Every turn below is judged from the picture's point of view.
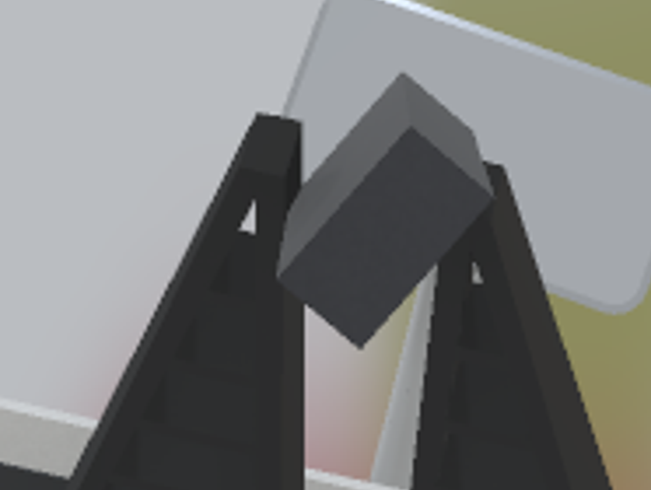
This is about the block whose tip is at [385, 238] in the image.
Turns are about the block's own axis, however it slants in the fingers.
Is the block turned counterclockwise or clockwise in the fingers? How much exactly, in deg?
Clockwise, 29 deg
